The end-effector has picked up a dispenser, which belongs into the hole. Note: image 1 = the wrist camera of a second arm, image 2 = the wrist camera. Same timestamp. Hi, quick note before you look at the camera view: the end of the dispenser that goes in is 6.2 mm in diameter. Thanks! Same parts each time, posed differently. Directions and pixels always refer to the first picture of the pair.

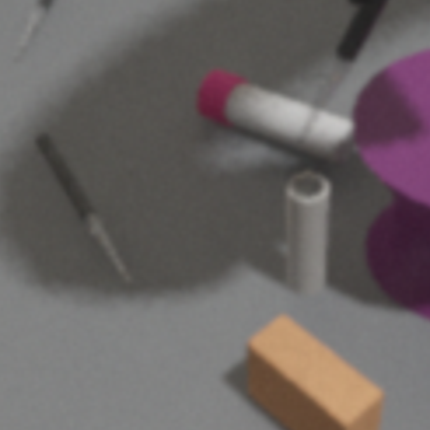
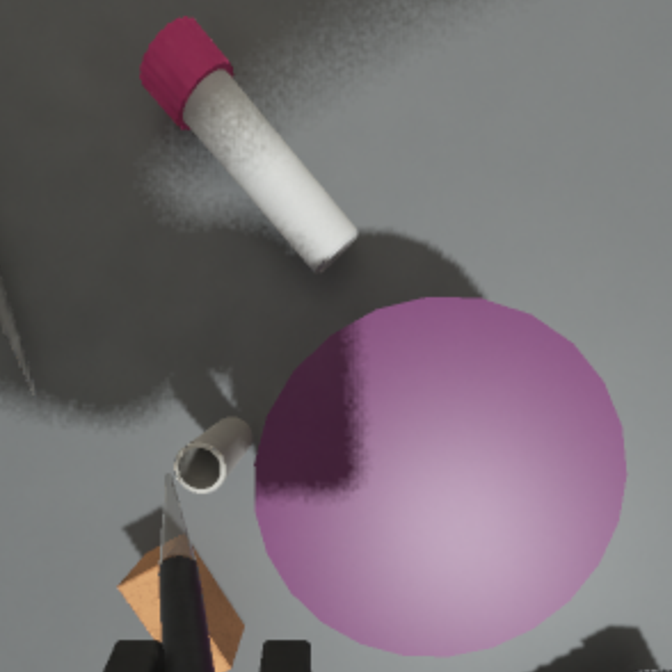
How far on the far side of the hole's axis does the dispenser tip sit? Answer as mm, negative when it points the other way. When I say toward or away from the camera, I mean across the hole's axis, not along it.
1
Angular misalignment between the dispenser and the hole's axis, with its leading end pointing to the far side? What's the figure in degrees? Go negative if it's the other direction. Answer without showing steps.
5
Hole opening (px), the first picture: (308, 186)
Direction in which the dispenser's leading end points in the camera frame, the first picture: [-0.24, 0.57, 0.79]

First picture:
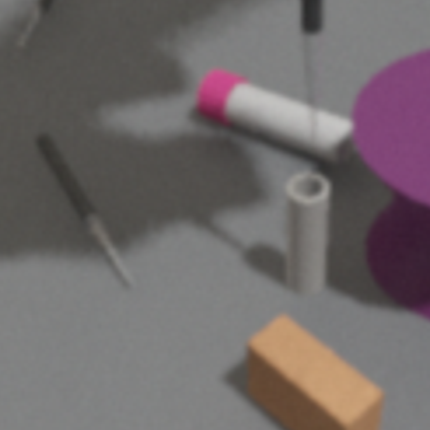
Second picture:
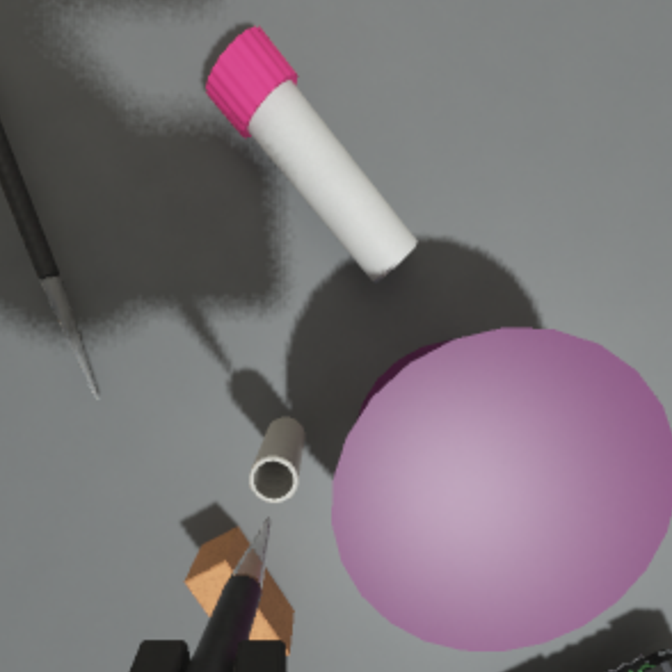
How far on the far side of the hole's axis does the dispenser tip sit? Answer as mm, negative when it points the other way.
-2
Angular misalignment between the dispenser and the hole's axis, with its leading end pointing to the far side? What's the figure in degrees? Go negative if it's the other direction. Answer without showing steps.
-4
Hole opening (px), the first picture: (308, 186)
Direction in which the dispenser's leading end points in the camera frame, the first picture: [0.11, 0.73, 0.67]

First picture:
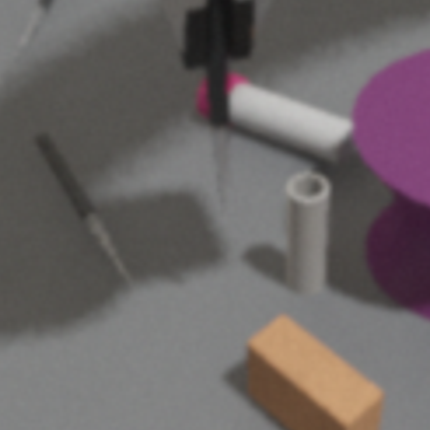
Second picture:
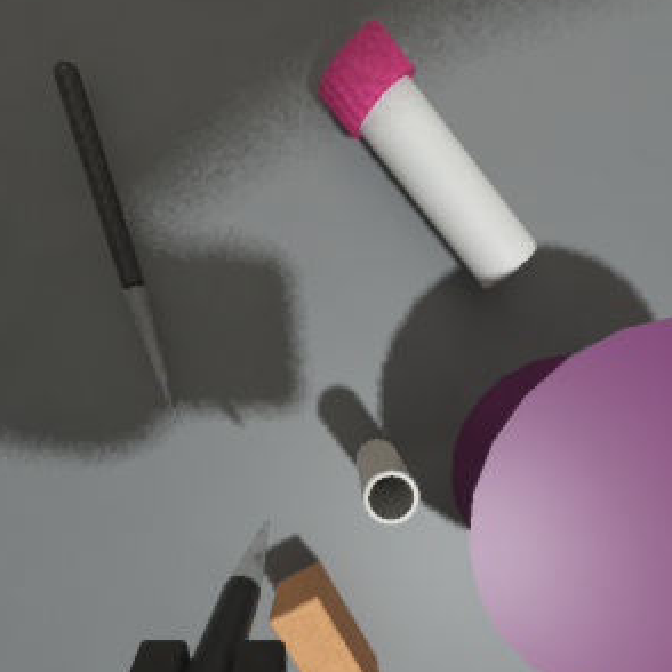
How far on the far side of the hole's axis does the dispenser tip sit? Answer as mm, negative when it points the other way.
-13
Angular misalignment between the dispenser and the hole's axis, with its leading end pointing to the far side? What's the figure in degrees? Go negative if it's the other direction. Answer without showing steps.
0
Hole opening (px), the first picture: (308, 186)
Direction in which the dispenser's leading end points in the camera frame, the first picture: [0.08, 0.68, 0.73]

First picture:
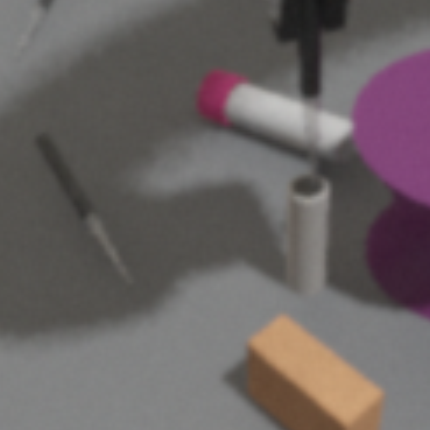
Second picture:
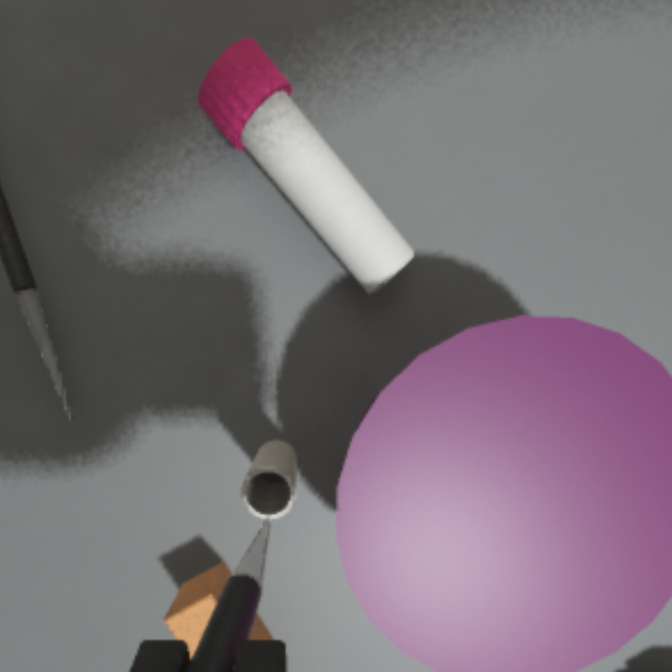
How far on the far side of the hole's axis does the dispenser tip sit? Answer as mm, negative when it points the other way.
-5
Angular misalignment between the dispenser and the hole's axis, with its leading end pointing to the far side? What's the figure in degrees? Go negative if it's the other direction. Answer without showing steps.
3
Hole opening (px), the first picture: (308, 186)
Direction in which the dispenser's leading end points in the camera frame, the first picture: [0.13, 0.64, 0.76]
